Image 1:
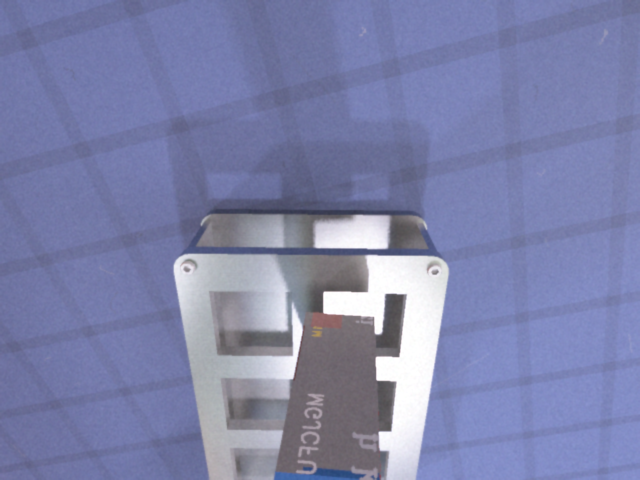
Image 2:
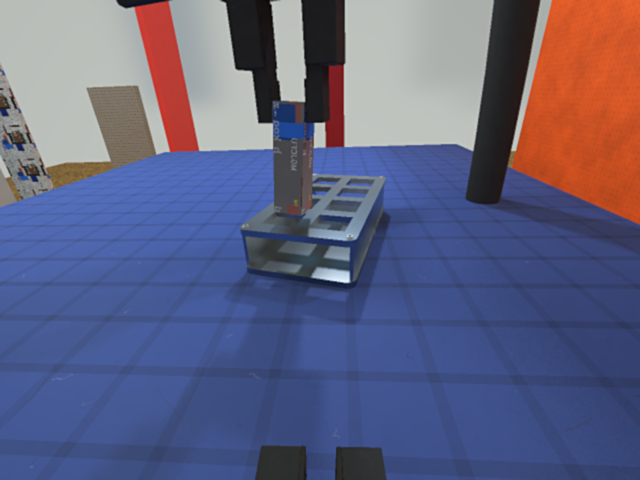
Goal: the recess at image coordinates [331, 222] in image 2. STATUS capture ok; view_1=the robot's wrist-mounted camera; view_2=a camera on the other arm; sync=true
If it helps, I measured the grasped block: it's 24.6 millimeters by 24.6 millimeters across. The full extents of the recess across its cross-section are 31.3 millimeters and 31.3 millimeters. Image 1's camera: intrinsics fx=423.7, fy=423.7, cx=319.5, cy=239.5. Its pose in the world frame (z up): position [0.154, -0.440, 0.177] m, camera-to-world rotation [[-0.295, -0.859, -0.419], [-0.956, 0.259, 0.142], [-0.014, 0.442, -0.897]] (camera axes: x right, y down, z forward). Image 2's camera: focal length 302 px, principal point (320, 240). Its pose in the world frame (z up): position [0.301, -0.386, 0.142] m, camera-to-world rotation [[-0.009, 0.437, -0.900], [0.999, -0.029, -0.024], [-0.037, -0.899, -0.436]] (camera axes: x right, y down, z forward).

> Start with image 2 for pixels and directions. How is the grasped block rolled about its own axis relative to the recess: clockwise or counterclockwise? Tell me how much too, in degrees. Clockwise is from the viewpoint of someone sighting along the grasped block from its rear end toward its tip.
0°
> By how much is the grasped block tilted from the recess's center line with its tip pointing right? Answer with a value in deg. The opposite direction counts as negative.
-5
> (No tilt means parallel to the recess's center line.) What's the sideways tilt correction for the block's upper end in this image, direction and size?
Left, 5°
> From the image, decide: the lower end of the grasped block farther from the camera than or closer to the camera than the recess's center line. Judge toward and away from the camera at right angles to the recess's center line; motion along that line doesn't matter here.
Farther
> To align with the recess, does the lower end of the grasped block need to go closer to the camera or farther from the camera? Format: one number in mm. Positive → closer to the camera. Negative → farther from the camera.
10.6
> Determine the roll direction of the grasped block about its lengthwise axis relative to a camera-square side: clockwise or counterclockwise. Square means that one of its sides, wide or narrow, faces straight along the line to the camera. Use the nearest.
Clockwise
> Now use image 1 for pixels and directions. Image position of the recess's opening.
(253, 325)
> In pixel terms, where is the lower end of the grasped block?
(339, 339)
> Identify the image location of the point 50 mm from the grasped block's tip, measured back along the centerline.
(330, 465)
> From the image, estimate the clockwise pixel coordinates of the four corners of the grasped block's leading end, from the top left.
(307, 312), (372, 316), (369, 364), (308, 360)
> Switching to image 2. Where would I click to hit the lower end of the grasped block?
(293, 209)
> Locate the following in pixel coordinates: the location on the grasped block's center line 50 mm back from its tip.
(294, 150)
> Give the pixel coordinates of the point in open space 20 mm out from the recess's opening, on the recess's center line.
(330, 199)
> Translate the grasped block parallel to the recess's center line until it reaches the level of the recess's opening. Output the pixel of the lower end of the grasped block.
(294, 219)
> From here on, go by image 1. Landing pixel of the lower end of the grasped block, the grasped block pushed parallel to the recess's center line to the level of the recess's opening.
(338, 323)
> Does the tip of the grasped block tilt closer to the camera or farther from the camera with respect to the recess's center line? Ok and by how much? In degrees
Closer, 3°
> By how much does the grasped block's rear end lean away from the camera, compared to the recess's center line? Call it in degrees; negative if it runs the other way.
3
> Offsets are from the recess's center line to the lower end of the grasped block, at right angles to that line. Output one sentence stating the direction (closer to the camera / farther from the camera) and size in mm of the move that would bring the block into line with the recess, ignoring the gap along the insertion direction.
Move it 4.7 mm farther from the camera.
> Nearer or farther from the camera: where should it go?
farther
